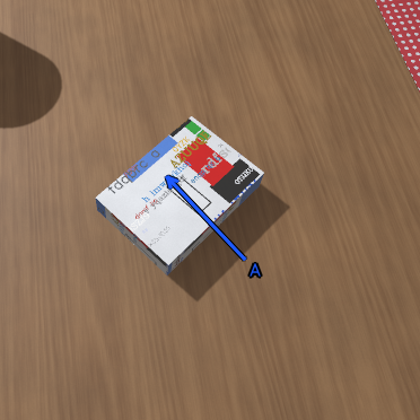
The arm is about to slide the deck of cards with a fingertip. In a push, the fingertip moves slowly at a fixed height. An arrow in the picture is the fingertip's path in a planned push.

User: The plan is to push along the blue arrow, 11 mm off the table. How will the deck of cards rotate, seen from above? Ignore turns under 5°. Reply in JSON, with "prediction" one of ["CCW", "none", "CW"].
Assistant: {"prediction": "none"}
